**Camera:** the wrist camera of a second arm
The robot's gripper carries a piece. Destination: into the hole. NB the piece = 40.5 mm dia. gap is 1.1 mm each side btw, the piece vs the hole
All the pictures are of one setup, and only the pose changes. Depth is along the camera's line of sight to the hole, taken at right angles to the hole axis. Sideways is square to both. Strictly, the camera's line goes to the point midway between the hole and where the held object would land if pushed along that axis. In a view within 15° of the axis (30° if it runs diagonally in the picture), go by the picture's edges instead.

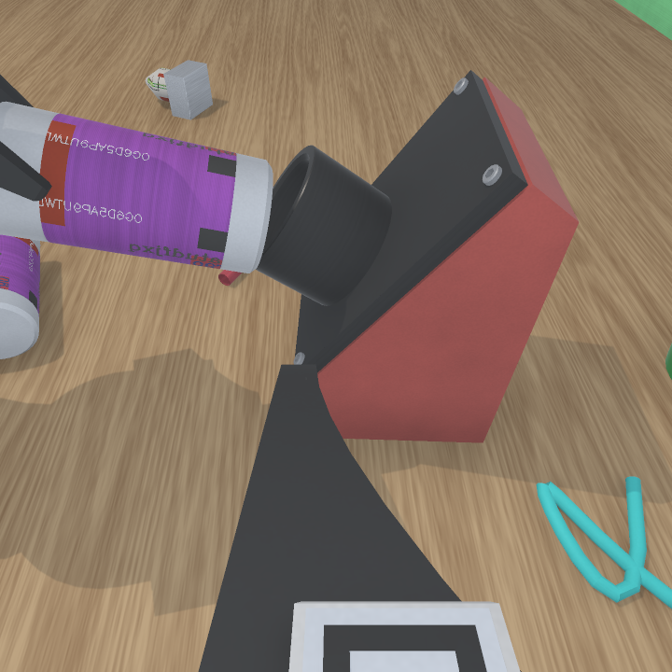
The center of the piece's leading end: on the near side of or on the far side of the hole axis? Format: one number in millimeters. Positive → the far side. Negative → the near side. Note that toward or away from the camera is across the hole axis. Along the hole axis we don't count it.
-18.3

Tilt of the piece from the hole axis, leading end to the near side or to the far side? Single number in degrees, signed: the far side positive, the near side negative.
-3
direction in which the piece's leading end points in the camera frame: [0.95, 0.12, 0.29]

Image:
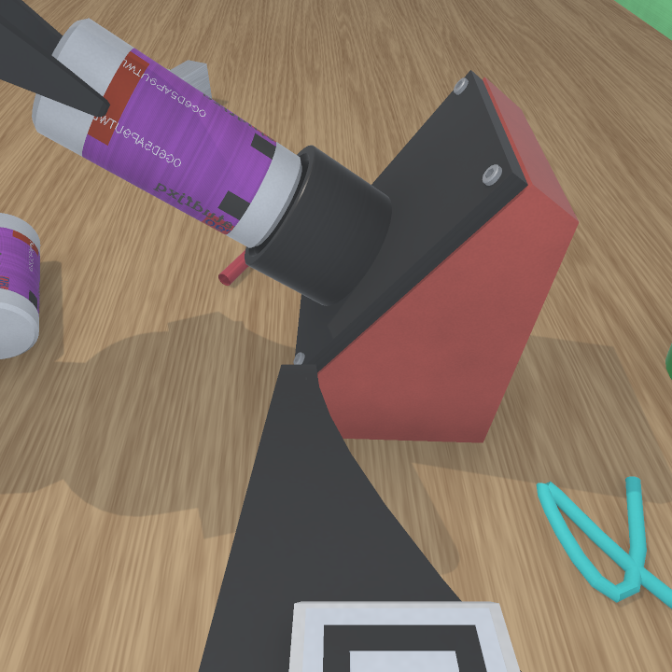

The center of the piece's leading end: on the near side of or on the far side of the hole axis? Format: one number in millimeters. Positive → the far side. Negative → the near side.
0.0

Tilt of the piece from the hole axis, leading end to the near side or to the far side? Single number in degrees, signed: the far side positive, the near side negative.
0
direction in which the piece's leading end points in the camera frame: [0.81, 0.41, 0.41]

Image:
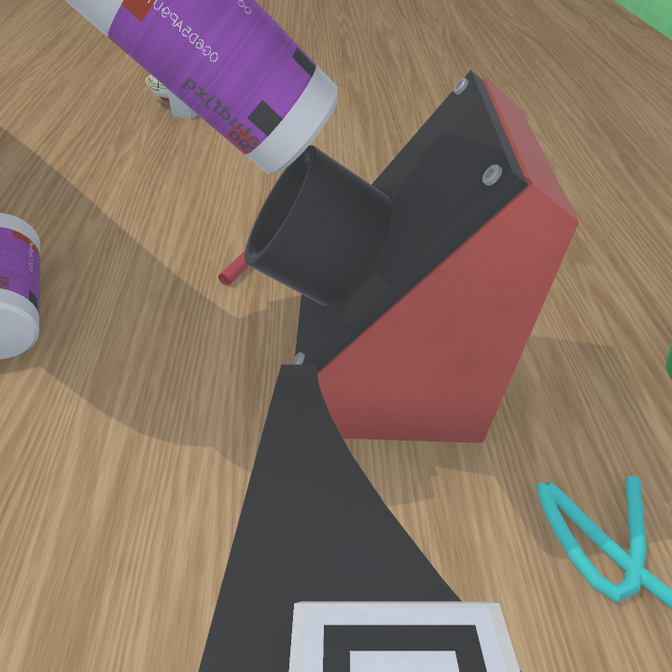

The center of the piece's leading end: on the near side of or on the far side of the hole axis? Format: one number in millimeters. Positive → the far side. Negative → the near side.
-2.9

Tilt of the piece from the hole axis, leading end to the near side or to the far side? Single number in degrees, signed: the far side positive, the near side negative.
2
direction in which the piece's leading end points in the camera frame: [0.71, 0.52, 0.47]

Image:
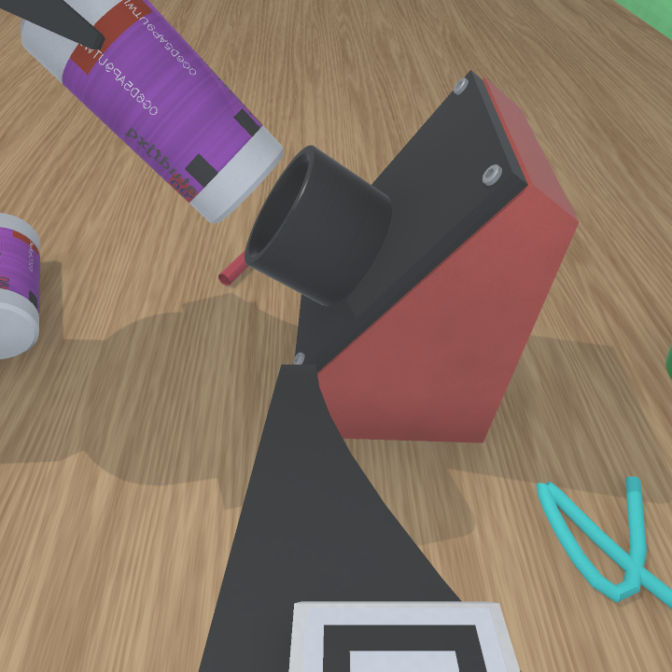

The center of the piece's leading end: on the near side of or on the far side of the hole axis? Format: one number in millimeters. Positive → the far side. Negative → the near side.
0.6
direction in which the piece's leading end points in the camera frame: [0.67, 0.64, 0.37]

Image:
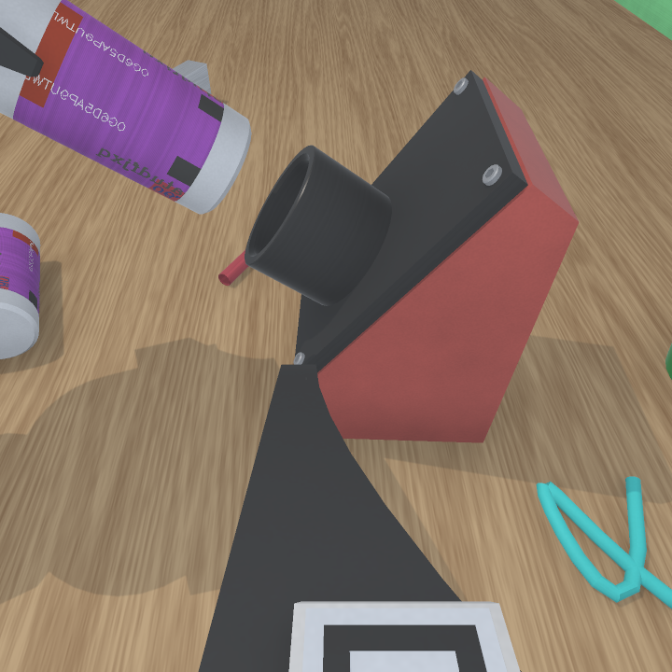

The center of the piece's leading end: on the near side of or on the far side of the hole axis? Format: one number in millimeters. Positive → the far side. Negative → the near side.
5.3

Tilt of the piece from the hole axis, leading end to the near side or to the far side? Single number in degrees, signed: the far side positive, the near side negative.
9
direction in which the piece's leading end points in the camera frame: [0.77, 0.34, 0.54]

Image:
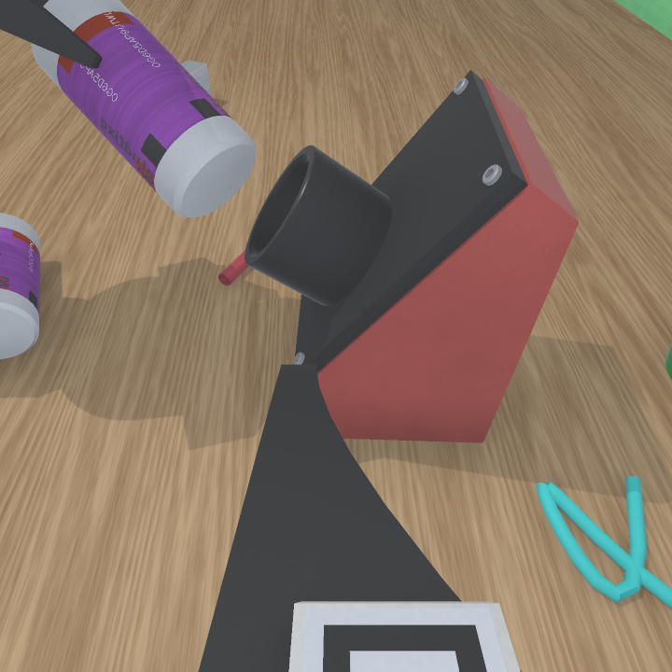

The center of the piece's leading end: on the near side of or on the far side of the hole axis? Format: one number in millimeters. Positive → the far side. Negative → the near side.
1.8

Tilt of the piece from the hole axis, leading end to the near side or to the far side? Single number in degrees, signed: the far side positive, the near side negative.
-31
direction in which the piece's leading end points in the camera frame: [0.68, 0.73, -0.07]
